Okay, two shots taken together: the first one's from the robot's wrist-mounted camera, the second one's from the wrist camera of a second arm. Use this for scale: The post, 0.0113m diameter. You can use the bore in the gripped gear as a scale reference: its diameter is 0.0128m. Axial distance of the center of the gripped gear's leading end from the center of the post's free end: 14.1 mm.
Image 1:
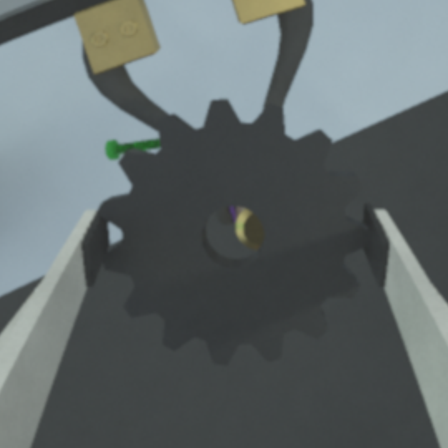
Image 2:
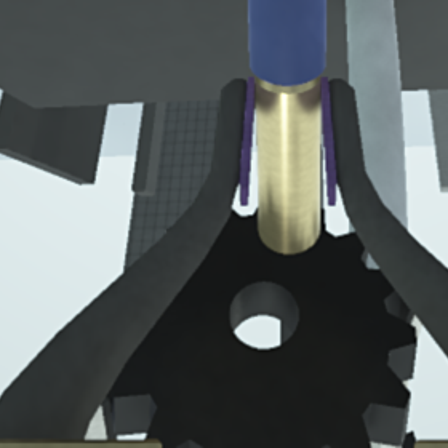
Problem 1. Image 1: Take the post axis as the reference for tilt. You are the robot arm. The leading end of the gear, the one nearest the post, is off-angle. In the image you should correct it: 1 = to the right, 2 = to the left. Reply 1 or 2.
2
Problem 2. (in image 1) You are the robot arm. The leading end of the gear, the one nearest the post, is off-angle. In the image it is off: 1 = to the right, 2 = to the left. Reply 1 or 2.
1
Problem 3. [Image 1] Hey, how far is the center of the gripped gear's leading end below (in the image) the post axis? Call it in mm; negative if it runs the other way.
-2.4
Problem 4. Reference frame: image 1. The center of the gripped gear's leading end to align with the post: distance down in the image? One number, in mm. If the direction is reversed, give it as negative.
2.4
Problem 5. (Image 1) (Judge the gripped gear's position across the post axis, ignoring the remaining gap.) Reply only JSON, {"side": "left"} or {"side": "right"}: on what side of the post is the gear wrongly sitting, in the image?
{"side": "left"}
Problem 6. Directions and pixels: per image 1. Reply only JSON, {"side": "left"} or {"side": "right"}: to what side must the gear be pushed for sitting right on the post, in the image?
{"side": "right"}
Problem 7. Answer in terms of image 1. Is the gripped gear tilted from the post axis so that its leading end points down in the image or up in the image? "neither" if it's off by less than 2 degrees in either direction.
neither
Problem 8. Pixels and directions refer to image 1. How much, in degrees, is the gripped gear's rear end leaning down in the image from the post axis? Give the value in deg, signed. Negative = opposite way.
0
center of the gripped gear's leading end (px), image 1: [235, 229]
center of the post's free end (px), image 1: [259, 228]
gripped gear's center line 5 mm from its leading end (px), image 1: [234, 234]
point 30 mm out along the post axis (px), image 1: [265, 257]
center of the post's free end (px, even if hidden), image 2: [289, 233]
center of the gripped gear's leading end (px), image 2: [264, 313]
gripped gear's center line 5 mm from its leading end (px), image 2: [263, 334]
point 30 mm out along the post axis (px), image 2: [290, 354]
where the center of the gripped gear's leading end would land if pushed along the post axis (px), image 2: [262, 253]
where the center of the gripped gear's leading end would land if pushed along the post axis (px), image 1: [235, 218]
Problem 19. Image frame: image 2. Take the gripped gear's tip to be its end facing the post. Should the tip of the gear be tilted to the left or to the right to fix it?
The tip should be tilted to the left.
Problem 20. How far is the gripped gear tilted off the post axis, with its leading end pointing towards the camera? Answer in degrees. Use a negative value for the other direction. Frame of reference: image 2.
-1
